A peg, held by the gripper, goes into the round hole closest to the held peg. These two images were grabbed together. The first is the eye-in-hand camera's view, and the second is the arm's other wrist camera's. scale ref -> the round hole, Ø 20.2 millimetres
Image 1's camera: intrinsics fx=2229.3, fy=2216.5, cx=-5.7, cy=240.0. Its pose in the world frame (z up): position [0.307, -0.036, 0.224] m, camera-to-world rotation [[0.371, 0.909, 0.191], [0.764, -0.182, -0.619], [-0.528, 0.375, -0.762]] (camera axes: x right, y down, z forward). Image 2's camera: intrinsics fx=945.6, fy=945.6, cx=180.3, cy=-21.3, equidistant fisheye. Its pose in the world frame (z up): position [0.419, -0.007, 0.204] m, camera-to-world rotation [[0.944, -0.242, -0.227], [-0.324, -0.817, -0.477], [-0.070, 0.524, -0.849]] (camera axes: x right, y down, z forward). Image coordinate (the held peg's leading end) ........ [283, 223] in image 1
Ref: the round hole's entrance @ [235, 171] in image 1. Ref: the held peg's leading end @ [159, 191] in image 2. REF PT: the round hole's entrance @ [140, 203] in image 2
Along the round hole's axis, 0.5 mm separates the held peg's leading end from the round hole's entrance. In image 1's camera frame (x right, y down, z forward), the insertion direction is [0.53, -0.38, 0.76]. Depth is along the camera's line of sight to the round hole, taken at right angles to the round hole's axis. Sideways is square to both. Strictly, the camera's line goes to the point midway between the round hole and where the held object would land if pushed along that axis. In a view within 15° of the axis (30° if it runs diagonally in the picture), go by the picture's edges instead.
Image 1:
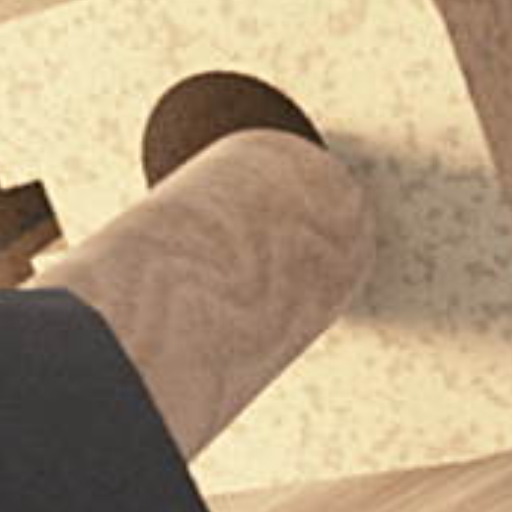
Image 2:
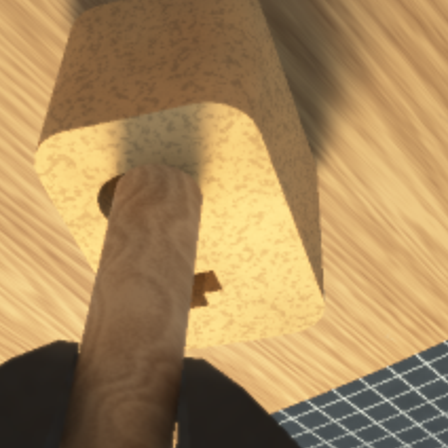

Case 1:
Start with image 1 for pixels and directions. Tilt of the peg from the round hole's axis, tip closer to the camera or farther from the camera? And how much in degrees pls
Farther, 2.2 deg
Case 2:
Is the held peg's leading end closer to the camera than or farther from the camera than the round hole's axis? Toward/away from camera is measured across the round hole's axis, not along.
Closer
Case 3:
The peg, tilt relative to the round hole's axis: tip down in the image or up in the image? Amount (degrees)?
Down, 0.1 deg
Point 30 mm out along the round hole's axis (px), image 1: [75, 296]
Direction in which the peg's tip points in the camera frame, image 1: [0.51, -0.35, 0.79]
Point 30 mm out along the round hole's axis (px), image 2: [126, 304]
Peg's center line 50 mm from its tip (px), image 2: [129, 367]
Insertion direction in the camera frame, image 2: [0.07, -0.52, 0.85]
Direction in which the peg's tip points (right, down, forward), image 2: [0.10, -0.50, 0.86]
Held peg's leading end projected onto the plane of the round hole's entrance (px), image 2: [160, 189]
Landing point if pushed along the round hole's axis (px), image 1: [285, 221]
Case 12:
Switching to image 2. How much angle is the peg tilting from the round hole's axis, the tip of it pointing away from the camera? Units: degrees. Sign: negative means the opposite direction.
1.4
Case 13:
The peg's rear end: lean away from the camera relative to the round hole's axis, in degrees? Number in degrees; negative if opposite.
-1.4
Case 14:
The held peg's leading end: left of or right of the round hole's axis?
Right
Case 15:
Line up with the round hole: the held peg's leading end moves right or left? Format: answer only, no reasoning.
Left
